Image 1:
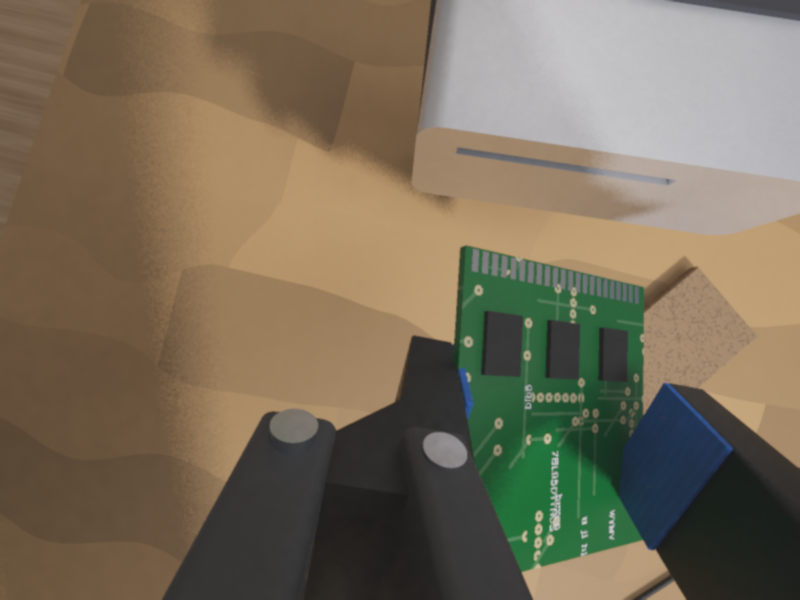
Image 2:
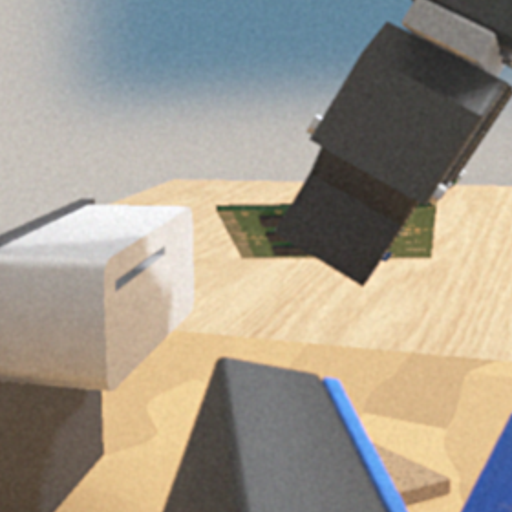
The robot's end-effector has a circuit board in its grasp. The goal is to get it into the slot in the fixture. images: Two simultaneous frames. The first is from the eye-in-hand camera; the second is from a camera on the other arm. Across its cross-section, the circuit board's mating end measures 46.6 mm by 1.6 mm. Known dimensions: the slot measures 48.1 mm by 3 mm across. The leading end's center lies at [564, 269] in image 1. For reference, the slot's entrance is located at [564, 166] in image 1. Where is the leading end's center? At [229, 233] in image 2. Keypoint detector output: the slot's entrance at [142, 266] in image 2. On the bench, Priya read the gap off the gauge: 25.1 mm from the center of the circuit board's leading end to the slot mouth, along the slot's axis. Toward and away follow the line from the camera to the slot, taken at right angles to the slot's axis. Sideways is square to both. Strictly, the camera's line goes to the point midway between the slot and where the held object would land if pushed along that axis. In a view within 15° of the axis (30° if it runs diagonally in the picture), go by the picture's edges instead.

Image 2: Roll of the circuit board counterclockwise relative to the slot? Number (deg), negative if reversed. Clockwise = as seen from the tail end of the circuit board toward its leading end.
-27
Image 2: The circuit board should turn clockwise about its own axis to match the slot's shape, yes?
no
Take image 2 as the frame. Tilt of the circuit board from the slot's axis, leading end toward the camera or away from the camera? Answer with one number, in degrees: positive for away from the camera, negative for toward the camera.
-3
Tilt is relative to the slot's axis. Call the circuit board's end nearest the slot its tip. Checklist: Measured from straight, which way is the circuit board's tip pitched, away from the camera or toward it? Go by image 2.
The tip is pitched 3° toward the camera.
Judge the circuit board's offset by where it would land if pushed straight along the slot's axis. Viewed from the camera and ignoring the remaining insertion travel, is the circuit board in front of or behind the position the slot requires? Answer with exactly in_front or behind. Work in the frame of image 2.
in_front
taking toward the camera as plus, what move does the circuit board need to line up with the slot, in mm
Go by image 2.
-4.2 mm
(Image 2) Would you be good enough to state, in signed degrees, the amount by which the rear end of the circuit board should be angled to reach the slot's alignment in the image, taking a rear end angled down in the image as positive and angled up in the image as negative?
+2°
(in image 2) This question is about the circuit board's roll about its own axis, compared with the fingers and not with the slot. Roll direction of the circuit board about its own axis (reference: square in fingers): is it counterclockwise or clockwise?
clockwise
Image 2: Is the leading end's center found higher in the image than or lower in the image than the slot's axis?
higher
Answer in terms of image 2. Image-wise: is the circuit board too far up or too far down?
Too far up
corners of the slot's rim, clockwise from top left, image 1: [457, 147], [677, 180], [668, 185], [455, 153]
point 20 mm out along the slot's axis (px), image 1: [555, 255]
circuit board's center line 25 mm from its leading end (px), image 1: [560, 406]
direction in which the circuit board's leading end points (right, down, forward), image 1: [0.08, -0.99, 0.12]
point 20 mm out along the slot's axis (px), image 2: [212, 269]
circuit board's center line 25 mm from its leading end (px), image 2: [326, 232]
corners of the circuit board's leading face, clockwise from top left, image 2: [215, 205], [241, 252], [241, 258], [215, 211]
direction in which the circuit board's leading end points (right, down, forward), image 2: [-0.93, 0.01, 0.36]
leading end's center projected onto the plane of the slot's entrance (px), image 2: [138, 231]
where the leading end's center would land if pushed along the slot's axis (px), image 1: [578, 141]
